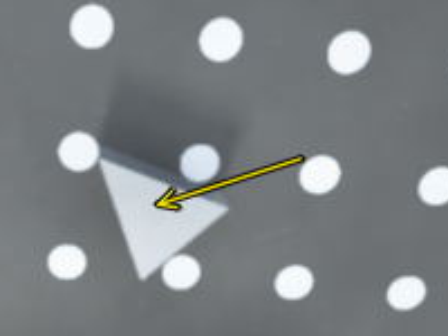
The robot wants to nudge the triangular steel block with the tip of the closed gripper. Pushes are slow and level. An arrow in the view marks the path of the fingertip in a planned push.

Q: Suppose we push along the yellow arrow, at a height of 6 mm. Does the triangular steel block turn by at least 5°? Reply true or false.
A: true
